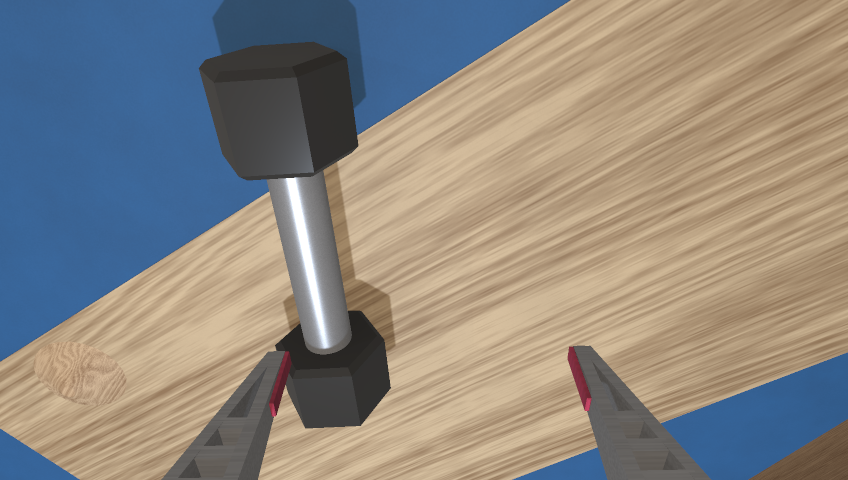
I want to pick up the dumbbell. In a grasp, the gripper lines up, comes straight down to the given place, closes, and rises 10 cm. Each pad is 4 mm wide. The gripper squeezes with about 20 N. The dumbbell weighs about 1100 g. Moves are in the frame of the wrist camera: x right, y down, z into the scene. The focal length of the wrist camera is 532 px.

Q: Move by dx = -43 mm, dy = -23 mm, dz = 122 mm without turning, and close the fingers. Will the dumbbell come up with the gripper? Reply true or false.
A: true
